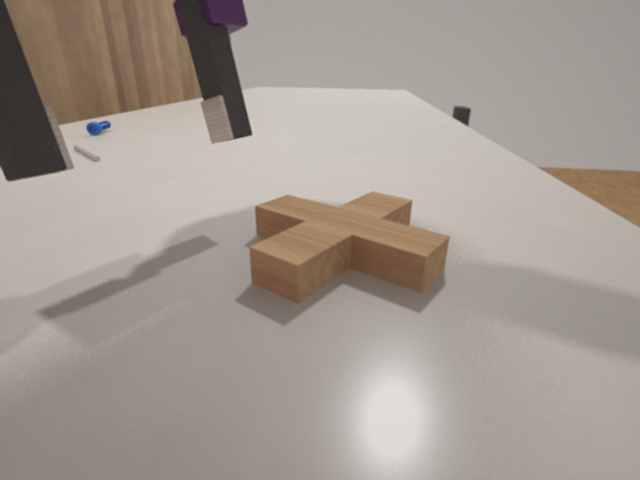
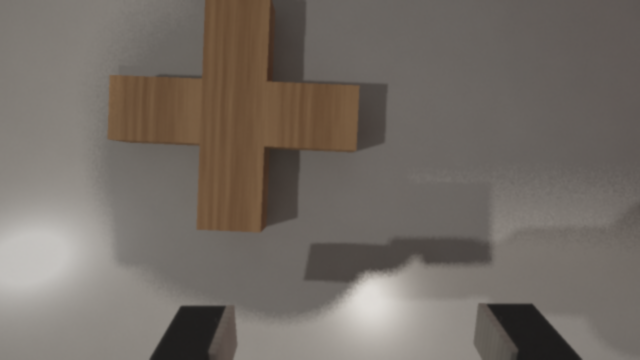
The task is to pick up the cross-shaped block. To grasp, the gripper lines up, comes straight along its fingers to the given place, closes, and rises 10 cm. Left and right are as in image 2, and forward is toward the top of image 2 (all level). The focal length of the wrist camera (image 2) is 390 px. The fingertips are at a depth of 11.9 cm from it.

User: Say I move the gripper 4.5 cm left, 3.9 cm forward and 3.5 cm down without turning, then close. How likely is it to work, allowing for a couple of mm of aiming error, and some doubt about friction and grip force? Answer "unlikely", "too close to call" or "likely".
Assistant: likely

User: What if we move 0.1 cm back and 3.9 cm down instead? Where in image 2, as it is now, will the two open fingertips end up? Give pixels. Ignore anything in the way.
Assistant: (257, 289) and (437, 288)

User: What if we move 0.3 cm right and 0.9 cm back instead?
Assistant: (247, 353) and (485, 351)

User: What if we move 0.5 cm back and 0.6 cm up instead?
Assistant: (231, 350) and (483, 349)

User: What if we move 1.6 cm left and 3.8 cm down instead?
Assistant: (218, 287) and (399, 286)

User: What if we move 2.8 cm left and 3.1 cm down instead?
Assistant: (180, 293) and (370, 292)

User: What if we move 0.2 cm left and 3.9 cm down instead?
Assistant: (252, 287) and (431, 285)

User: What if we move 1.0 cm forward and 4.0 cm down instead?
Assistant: (257, 261) and (436, 260)
